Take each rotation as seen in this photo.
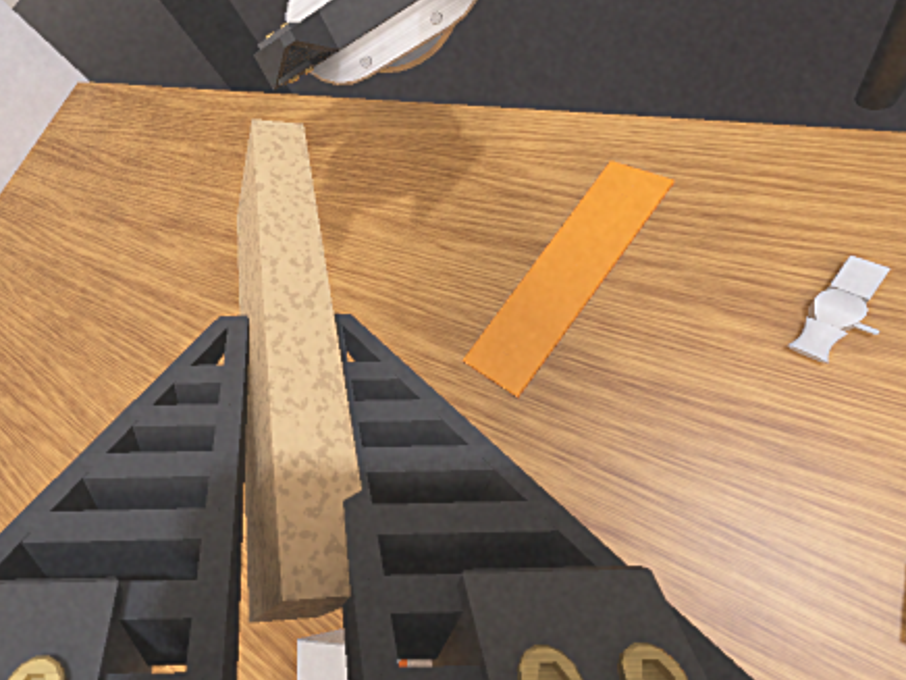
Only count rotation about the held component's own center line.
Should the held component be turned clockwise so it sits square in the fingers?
No
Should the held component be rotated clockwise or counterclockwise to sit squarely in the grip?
Counterclockwise
